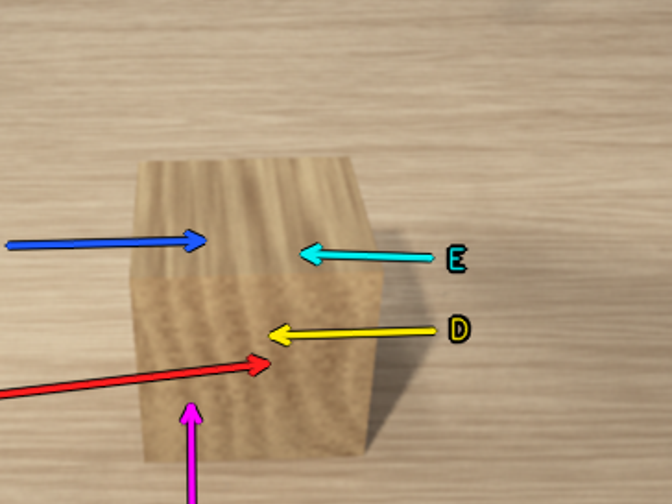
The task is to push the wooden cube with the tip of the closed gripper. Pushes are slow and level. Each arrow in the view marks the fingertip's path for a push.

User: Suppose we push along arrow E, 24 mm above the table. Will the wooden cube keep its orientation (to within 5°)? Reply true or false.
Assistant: false

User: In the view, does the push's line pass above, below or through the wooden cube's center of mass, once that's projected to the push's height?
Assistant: Above it

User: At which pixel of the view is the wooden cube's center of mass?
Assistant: (249, 306)

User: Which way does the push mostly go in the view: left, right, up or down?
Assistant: left

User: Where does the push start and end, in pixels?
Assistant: From (430, 257) to (303, 253)
